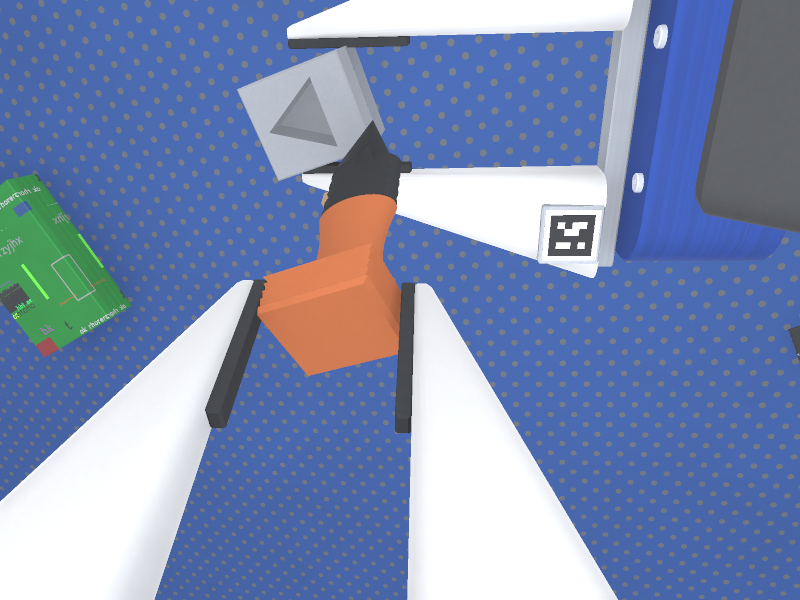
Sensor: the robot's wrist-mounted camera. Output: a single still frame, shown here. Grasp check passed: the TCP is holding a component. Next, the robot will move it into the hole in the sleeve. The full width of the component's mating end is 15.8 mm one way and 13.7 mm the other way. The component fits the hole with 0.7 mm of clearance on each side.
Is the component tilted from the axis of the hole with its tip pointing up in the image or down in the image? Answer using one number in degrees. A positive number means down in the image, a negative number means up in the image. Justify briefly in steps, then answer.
Tip at (370,151)
50 mm back along its center line: (343,282)
If it were straight, that would be at (328,217)
The difference has a component of 68.6 px down in the image
At about 4.91 px/mm, that's 68.6 / 4.91 = 14.0 mm
Its rear end leans asin(14.0 / 50) = 16° that way, so its tip points up in the image
Answer: -16

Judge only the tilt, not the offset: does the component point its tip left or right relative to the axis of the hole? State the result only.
left

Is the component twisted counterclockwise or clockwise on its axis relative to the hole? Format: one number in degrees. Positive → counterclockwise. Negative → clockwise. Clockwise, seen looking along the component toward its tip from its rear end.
3

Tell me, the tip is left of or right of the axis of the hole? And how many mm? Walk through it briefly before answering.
Tip at (370,151), hole at (305,119)
Gap along the axis ≈ 1.9 mm
Pushed straight in, it lands at (371,149)
Its miss has a component of 64.8 px right
Scale that way ≈ 3.82 px/mm
Offset = 64.8 / 3.82 = 17.0 mm
Answer: right, 17.0 mm

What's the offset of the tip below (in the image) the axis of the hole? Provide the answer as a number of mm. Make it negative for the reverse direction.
7.3
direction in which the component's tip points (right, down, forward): [0.07, -0.69, 0.72]
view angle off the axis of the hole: 18°
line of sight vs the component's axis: 31°
